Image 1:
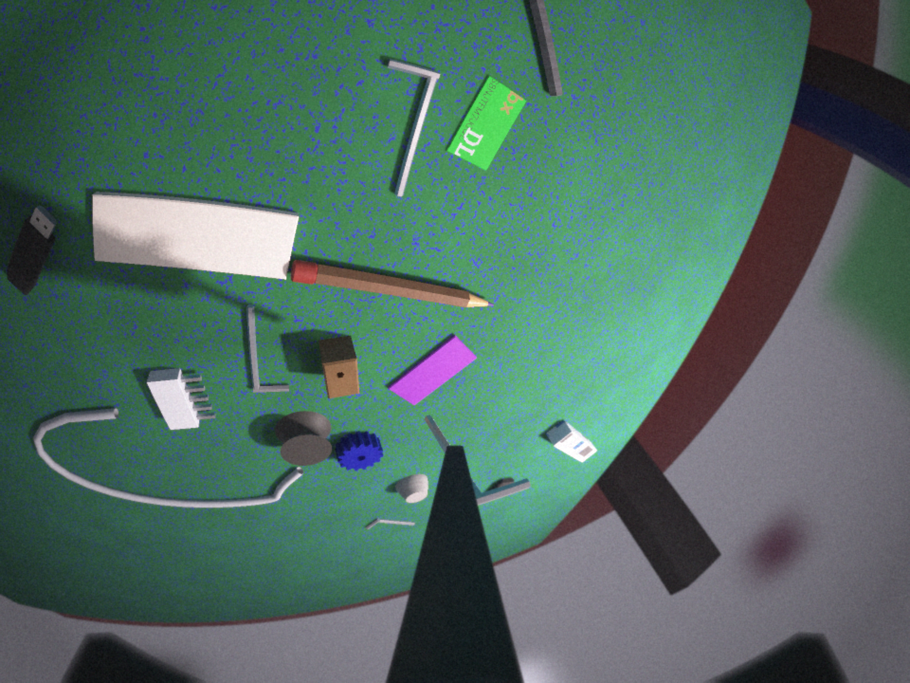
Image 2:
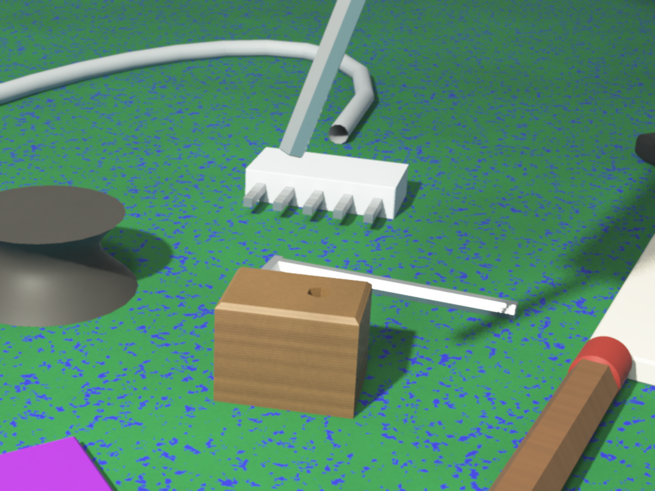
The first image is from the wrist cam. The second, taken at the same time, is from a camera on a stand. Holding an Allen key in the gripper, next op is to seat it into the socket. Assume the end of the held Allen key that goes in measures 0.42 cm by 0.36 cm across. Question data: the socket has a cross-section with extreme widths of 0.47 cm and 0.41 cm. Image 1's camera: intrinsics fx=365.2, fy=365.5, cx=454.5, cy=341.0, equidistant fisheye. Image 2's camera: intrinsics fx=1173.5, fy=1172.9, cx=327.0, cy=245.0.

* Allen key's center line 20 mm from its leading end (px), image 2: (341, 26)
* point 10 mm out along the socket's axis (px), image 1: (343, 388)
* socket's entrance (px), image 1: (340, 375)
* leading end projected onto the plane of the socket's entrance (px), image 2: (282, 385)
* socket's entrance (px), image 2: (319, 292)
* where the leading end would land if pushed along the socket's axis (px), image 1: (404, 363)
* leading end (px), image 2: (291, 152)
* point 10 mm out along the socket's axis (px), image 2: (321, 243)
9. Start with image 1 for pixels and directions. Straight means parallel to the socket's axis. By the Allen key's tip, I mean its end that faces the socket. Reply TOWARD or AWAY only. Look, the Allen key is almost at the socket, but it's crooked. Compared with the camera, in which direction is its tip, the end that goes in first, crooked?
AWAY
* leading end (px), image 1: (428, 418)
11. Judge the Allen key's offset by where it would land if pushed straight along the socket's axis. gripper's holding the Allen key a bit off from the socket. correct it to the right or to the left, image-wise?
to the left
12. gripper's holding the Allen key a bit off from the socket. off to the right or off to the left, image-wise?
to the right
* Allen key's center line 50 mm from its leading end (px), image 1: (471, 486)
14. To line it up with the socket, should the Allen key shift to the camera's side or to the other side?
the camera's side
